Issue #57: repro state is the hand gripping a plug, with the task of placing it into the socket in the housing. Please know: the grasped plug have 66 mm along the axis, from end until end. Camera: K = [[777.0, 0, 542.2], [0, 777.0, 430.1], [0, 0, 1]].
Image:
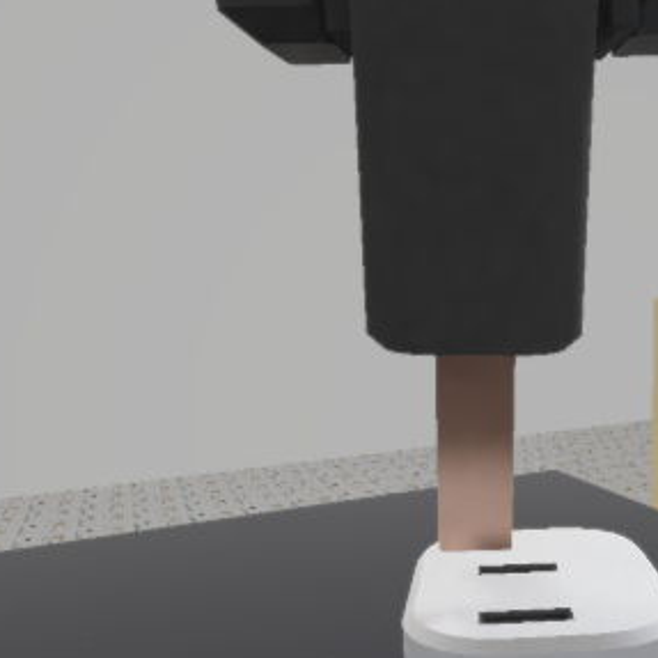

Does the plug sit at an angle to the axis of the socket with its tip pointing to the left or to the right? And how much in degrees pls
Left, 2°
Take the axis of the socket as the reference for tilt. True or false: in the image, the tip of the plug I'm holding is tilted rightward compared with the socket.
False
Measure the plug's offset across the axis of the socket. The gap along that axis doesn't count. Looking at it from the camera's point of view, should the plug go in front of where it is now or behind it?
front
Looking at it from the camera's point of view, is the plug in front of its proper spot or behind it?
behind
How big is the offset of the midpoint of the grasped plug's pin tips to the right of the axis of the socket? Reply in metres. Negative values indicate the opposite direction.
-0.0040
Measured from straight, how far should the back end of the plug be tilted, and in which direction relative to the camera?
12°, away from the camera
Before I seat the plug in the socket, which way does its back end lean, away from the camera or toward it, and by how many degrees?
Toward the camera, by 12 degrees.
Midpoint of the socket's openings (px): (521, 590)
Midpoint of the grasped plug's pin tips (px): (475, 517)
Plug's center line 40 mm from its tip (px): (474, 50)
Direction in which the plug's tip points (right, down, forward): [-0.03, 0.94, 0.34]
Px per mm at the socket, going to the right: 11.2
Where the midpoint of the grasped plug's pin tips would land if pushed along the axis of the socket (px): (477, 572)
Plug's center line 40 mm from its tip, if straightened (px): (460, 73)
